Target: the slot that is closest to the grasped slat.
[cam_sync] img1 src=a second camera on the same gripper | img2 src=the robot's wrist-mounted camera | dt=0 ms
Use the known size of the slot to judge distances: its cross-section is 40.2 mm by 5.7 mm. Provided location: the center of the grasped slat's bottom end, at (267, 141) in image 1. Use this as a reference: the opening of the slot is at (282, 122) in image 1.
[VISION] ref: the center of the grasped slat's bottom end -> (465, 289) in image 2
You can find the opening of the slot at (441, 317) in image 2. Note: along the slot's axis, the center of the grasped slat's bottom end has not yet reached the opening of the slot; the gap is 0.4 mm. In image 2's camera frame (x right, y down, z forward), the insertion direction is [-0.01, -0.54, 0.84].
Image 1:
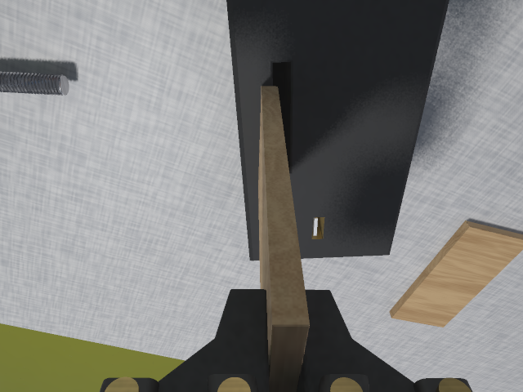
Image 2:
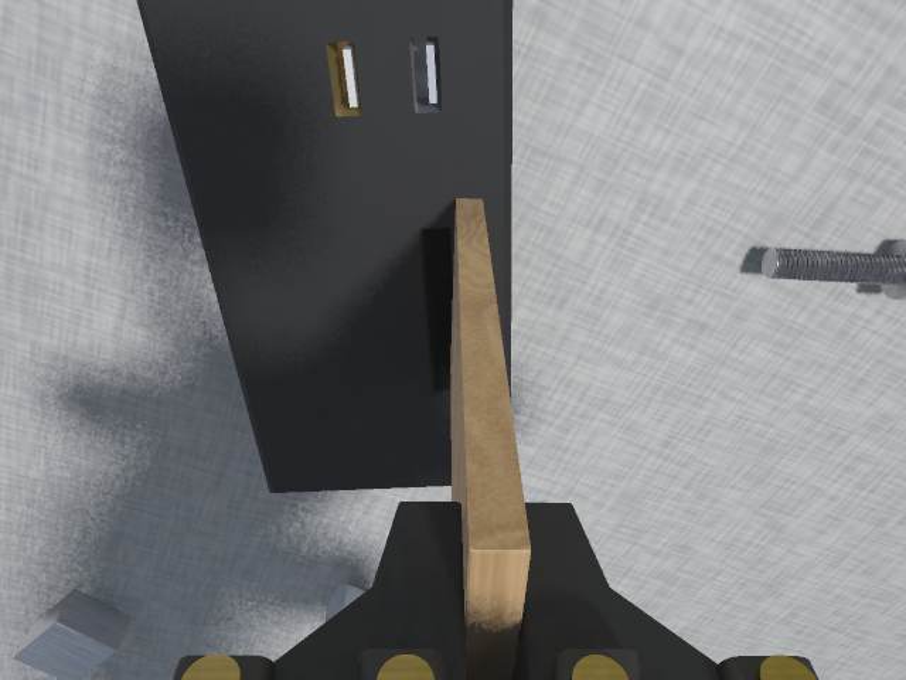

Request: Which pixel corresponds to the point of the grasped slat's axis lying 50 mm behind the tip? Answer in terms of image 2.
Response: (474, 450)

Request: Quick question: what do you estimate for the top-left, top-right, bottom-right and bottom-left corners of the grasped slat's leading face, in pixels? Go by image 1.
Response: (261, 85), (277, 86), (271, 187), (258, 187)

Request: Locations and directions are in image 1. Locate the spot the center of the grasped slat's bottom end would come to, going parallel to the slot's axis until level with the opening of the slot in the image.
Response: (267, 140)

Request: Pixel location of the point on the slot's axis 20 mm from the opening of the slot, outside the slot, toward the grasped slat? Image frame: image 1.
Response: (286, 153)

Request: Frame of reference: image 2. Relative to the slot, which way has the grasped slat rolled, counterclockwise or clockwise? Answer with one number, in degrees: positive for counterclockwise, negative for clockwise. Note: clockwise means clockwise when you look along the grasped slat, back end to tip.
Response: -4

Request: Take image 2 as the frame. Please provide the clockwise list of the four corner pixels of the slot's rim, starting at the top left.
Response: (421, 230), (450, 229), (458, 391), (433, 392)

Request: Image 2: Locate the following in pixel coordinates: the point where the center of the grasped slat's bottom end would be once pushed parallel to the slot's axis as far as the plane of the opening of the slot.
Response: (465, 289)

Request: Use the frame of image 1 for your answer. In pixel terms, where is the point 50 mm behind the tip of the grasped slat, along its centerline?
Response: (273, 245)

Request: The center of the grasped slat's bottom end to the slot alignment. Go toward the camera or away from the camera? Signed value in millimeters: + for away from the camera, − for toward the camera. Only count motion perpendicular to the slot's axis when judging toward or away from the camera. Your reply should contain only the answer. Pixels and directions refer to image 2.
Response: 6.7

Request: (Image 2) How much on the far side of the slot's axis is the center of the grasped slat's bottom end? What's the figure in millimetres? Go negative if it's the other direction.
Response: -6.7

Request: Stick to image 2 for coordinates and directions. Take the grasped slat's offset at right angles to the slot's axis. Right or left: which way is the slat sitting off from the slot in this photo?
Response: right

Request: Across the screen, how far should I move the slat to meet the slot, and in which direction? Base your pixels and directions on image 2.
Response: 5.2 mm to the left
